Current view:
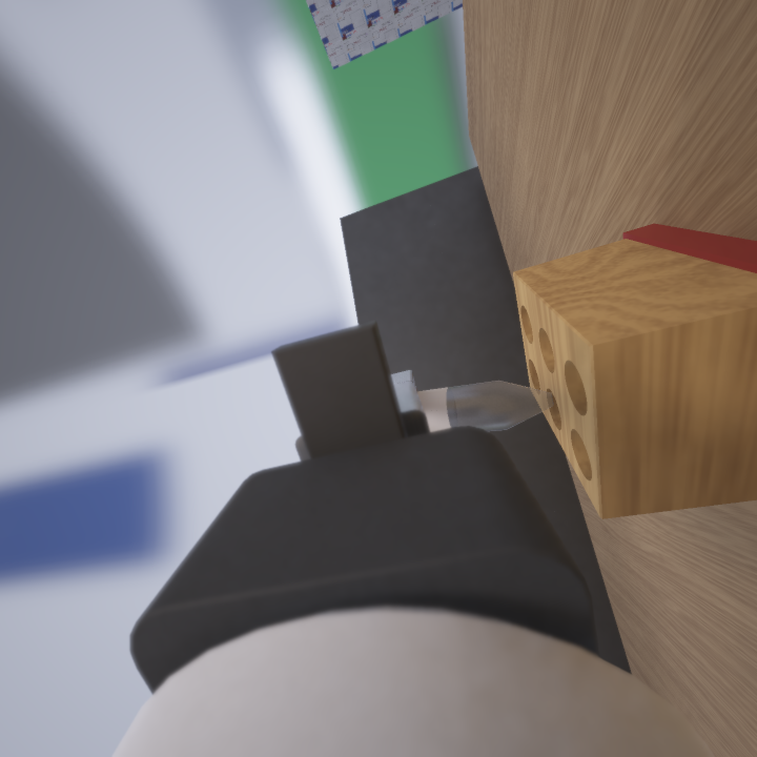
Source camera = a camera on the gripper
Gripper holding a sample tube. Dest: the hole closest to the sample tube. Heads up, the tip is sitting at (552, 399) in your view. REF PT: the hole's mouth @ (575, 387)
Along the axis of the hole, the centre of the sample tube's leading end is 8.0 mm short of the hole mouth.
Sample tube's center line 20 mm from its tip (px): (498, 405)
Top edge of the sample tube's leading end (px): (551, 392)
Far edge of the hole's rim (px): (567, 389)
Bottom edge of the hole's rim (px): (583, 415)
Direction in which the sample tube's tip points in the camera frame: [0.91, -0.15, -0.38]
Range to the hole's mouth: 14.9 cm
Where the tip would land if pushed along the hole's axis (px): (574, 394)

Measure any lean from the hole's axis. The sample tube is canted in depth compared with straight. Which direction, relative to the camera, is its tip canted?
Toward the camera

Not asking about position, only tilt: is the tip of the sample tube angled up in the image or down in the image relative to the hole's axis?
Down

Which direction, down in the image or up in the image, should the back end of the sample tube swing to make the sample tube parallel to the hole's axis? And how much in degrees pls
6 degrees down

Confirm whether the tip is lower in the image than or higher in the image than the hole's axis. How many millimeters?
2 mm lower

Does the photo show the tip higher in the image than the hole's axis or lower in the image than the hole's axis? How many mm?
2 mm lower

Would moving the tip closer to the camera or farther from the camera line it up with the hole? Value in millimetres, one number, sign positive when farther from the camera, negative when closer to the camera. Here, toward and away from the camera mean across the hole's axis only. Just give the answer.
-3
